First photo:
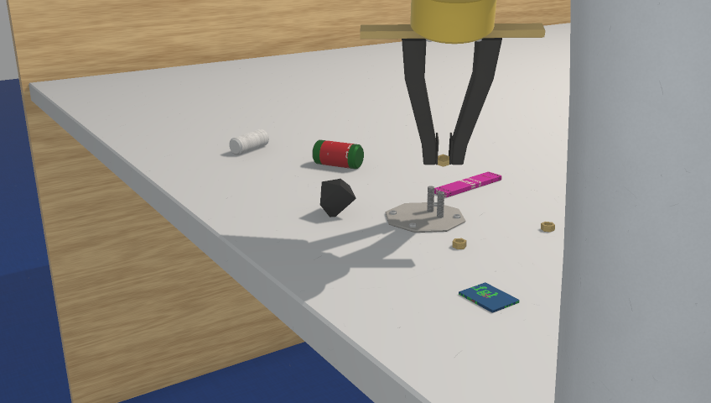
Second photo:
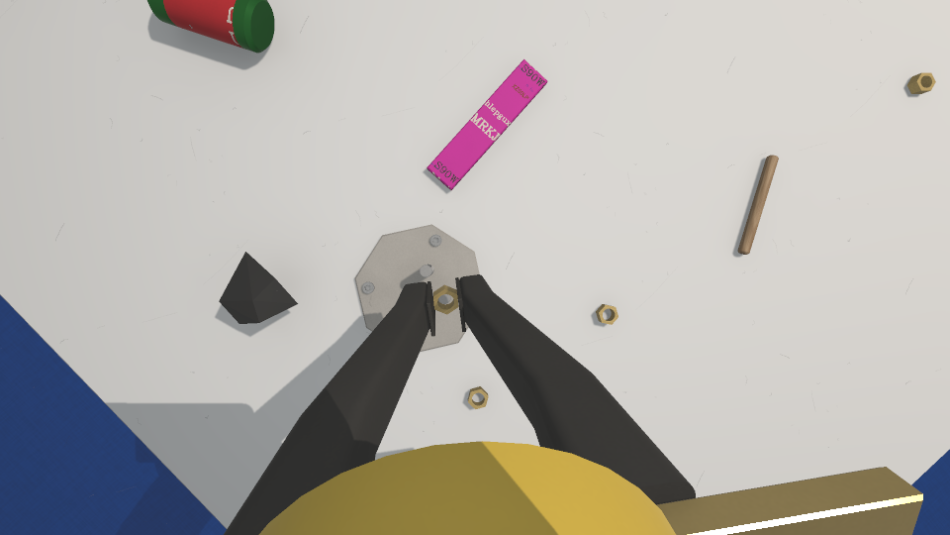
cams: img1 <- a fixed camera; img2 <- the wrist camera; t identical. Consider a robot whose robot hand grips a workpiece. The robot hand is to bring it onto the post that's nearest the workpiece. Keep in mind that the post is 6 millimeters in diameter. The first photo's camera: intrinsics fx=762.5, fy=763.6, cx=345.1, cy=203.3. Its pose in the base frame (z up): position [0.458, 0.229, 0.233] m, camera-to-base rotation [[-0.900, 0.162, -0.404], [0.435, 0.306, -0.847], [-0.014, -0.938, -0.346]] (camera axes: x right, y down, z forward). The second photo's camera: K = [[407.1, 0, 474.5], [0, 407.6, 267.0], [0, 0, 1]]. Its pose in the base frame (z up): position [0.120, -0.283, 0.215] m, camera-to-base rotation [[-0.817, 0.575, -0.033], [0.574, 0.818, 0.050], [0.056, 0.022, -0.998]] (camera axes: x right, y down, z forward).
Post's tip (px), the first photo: [440, 192]
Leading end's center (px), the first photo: [443, 163]
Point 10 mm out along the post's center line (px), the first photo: [441, 180]
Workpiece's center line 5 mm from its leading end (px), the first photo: [443, 158]
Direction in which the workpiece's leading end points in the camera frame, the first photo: [0.03, 0.78, 0.62]
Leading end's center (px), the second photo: [445, 296]
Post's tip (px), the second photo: [444, 297]
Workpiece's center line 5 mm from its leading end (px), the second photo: [445, 302]
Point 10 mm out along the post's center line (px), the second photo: [444, 300]
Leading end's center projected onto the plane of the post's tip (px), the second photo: [446, 292]
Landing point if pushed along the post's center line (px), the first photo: [442, 191]
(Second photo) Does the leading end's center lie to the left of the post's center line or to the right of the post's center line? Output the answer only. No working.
Right
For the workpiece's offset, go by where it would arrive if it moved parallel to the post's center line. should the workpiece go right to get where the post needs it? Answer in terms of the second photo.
no
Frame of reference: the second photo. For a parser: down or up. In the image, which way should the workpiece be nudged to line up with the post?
down
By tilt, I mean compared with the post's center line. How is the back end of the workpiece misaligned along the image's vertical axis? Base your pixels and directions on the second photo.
Tilted down
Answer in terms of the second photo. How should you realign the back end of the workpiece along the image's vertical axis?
Tilt it up
